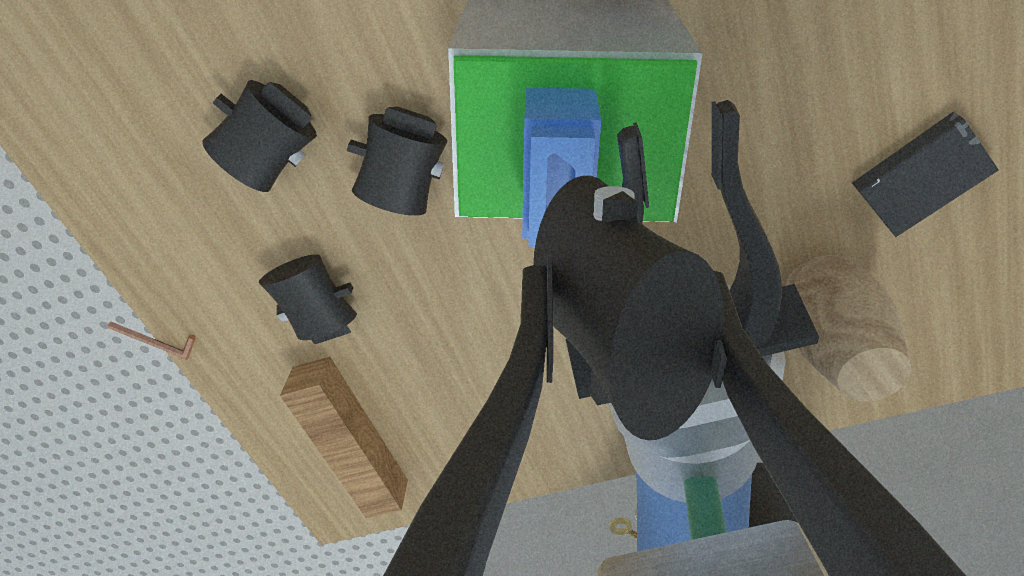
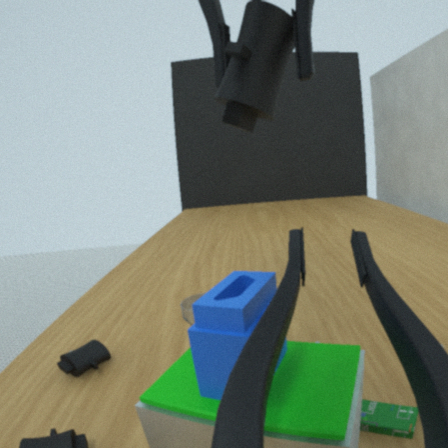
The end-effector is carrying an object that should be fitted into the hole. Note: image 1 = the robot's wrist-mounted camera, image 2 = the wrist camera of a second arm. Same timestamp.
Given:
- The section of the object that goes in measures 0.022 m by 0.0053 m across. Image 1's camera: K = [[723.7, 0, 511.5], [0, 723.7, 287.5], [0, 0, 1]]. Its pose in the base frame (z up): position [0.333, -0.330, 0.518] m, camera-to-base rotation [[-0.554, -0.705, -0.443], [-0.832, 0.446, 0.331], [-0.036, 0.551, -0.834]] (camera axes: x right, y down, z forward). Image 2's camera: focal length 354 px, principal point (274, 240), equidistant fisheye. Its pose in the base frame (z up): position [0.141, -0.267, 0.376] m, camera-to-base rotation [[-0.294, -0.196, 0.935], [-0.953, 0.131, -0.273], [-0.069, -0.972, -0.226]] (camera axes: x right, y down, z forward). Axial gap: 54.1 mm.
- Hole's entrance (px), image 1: (560, 195)
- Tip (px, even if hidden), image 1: (566, 245)
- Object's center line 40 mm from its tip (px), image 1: (658, 342)
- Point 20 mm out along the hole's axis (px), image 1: (561, 229)
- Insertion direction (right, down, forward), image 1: [0.04, -0.55, 0.83]
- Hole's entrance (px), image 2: (237, 287)
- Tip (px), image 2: (239, 128)
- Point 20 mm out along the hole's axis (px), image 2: (231, 230)
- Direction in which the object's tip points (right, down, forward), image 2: [-0.29, 0.93, 0.22]
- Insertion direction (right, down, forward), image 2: [0.07, 0.97, 0.23]
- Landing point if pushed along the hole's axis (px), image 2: (251, 272)
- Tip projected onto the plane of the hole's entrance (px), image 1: (561, 144)
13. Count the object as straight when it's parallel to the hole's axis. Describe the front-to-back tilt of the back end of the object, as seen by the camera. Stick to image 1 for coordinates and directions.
Leaning toward the camera
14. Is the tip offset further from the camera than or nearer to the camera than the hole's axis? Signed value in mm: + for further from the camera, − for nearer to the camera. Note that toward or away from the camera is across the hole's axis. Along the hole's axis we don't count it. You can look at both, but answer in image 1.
-15.1
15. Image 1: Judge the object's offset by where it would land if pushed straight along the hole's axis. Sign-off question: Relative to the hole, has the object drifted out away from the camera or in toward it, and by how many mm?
In toward the camera, 15.1 mm
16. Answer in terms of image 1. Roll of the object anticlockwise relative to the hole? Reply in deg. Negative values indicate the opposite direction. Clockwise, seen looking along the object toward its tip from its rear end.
0
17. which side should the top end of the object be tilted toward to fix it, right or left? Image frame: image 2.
left
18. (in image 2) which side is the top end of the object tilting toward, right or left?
right
